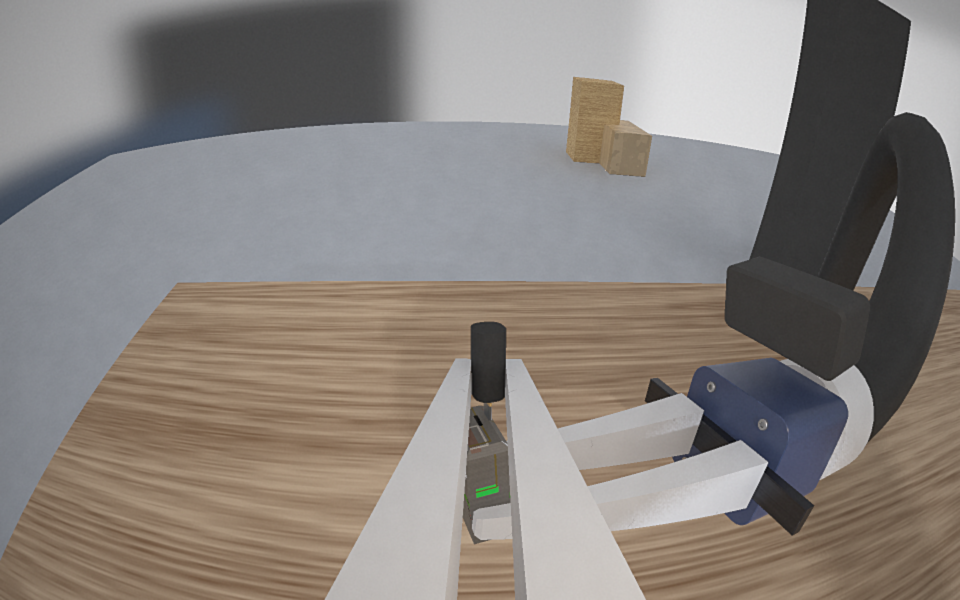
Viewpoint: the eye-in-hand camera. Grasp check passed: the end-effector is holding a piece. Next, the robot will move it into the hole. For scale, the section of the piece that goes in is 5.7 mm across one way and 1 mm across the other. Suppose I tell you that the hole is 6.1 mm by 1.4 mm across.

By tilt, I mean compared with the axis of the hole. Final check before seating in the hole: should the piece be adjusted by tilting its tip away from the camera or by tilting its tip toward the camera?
It should be adjusted by tilting its tip 4° away from the camera.

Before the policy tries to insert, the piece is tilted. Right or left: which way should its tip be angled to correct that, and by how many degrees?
Right, 4 degrees

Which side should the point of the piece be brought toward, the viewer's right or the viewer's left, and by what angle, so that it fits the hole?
The viewer's right, 4°

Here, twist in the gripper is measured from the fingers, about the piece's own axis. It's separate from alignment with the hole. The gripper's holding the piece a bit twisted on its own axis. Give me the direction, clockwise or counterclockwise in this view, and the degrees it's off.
Counterclockwise, 19°

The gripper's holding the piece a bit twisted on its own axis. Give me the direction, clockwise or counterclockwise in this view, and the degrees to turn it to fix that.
Clockwise, 19°

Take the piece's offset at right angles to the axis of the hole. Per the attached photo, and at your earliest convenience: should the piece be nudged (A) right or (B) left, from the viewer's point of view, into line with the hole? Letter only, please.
B

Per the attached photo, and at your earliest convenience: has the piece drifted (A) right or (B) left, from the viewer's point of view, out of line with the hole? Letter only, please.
A

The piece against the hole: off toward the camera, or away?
away

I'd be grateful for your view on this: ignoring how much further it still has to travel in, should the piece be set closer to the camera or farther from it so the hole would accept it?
closer

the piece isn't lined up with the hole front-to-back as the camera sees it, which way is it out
back, away from the camera
